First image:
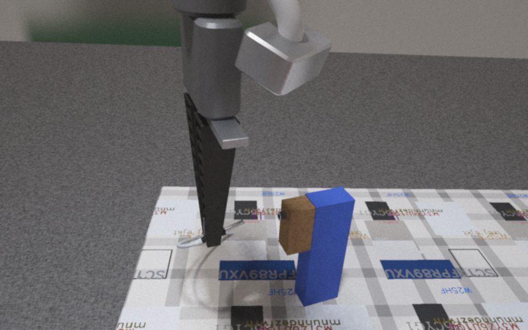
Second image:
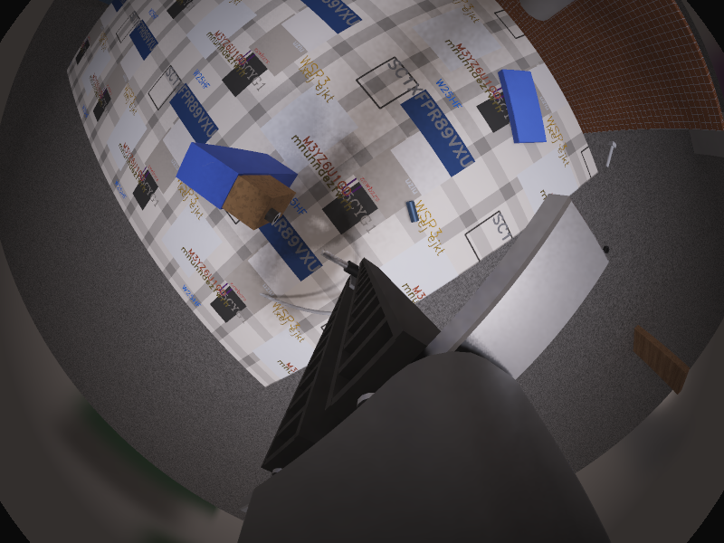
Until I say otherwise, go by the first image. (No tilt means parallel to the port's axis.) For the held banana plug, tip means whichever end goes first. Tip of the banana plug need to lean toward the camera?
No

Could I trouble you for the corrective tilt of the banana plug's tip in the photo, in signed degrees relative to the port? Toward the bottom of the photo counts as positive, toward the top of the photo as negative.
+13.9°

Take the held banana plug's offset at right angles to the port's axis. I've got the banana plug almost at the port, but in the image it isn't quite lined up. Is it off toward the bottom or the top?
top

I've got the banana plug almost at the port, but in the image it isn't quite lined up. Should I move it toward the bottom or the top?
bottom

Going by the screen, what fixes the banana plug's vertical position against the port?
Bring it lower
